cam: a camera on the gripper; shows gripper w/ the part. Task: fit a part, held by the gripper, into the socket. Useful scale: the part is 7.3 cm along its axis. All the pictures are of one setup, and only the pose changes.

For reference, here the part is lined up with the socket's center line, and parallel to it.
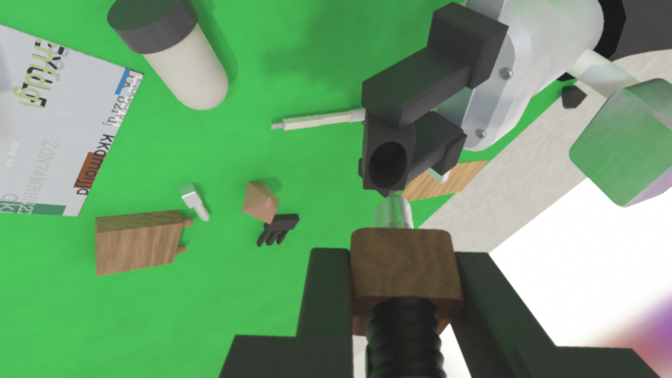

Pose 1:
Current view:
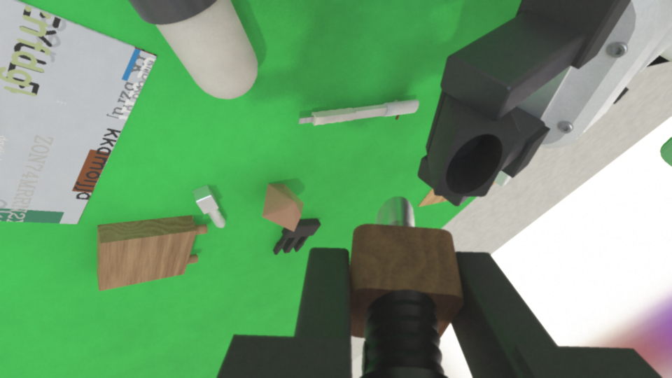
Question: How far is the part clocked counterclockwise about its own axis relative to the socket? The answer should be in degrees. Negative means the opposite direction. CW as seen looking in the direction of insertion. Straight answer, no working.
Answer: -1

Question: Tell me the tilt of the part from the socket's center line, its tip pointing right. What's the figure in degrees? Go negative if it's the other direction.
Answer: 1

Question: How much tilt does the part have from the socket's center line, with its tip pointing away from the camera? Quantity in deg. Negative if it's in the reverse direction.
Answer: 5

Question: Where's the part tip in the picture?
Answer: (394,218)

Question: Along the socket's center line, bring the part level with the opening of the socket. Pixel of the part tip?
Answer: (393,209)

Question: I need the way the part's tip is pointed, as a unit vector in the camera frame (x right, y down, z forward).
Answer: [0.08, -0.74, 0.67]

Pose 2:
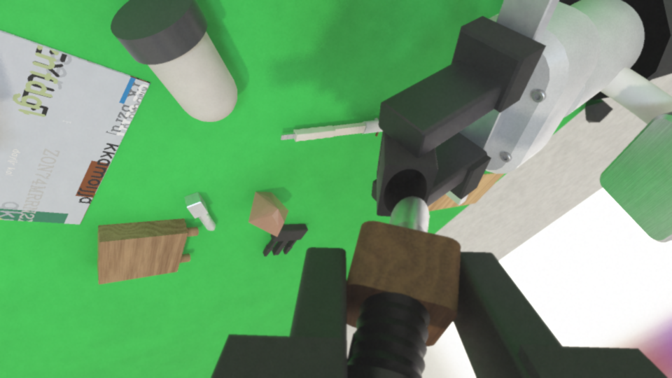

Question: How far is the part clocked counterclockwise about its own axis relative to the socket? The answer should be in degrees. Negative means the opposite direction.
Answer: 0

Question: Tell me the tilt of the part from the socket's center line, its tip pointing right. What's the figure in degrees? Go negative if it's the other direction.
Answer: 11

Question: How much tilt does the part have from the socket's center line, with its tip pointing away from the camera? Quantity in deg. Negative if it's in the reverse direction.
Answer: 2

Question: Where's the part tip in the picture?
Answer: (409,217)

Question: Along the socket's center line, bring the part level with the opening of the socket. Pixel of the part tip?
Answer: (408,198)

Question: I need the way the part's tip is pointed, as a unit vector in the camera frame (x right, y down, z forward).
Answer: [0.26, -0.76, 0.60]

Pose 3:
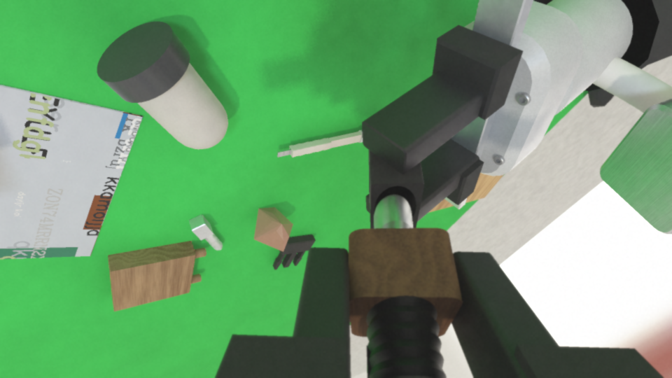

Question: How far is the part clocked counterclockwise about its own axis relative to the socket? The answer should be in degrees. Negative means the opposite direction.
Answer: 0

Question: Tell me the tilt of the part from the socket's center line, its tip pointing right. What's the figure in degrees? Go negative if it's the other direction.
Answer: 0

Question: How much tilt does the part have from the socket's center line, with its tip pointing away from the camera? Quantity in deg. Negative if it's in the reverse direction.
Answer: 0

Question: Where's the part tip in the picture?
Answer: (392,215)

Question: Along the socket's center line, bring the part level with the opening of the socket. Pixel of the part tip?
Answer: (391,207)

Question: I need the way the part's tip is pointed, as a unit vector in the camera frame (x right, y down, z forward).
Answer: [0.03, -0.78, 0.62]

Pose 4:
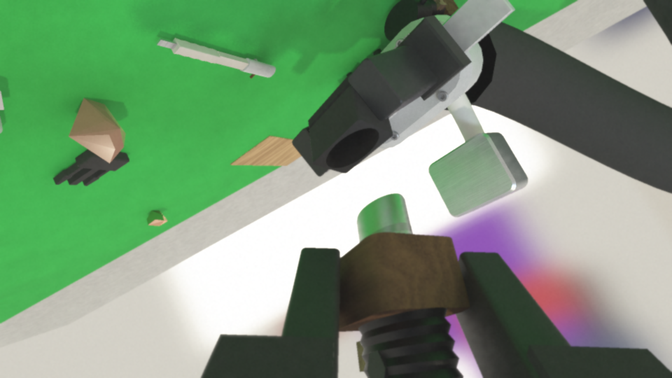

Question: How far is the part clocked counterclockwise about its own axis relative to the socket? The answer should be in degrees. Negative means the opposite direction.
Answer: 13

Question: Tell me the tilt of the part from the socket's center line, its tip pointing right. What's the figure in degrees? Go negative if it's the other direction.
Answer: 2

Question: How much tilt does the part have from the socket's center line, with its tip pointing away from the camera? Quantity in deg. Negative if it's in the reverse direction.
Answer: -1

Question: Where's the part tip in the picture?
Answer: (379,209)

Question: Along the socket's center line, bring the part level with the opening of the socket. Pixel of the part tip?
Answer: (365,144)

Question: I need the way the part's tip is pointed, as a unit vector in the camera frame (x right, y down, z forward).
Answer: [-0.10, -0.87, 0.48]

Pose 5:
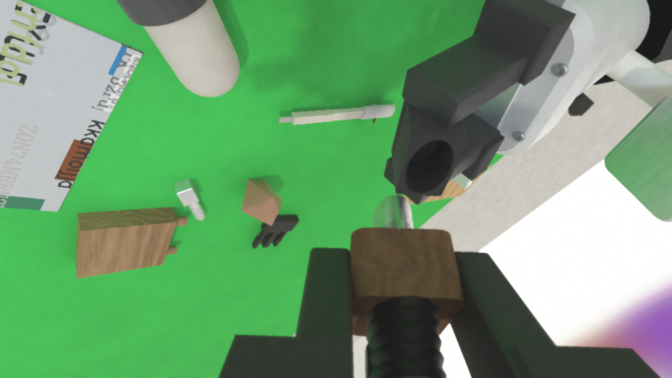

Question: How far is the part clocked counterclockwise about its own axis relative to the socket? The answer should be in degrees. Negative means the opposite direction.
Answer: 3

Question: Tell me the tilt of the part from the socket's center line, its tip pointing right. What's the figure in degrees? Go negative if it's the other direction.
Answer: 0

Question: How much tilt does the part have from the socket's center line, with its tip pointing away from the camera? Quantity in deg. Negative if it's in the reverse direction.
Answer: 0

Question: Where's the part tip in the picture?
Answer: (391,215)

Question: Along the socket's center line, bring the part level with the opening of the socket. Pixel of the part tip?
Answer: (389,190)

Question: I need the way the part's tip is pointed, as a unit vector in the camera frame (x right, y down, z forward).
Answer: [0.03, -0.78, 0.62]

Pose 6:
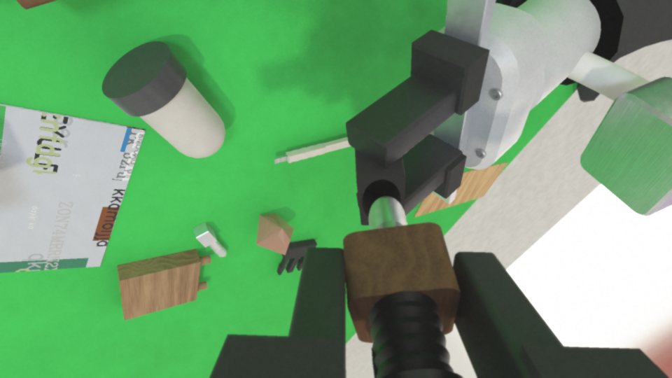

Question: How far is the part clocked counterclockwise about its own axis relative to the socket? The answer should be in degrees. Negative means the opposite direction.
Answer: 3

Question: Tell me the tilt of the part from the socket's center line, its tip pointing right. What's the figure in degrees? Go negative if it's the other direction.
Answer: -3

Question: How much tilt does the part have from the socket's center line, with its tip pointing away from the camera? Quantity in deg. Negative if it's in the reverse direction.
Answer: 2

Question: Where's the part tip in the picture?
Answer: (386,218)

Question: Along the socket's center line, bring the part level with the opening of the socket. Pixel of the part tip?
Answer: (383,193)

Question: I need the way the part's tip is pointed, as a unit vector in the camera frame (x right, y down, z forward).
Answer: [-0.04, -0.74, 0.67]

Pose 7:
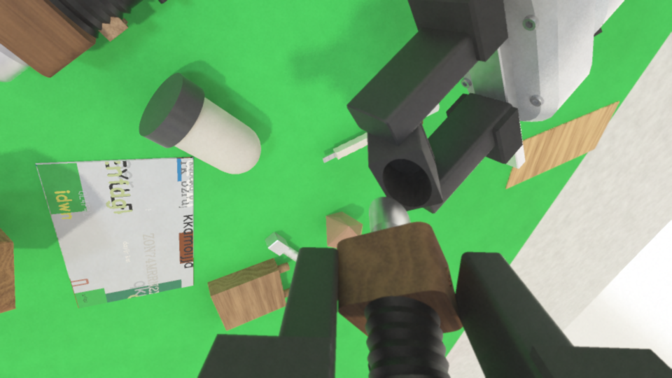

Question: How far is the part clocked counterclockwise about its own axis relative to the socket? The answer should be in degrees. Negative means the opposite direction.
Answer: -1

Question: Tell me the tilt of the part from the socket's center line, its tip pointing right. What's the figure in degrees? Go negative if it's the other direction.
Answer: -3

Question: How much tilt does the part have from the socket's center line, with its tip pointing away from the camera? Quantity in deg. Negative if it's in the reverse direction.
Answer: 1

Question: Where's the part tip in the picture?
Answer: (389,216)

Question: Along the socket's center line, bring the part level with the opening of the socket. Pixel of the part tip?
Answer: (388,203)

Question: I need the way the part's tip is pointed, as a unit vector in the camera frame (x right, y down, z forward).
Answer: [-0.01, -0.77, 0.64]
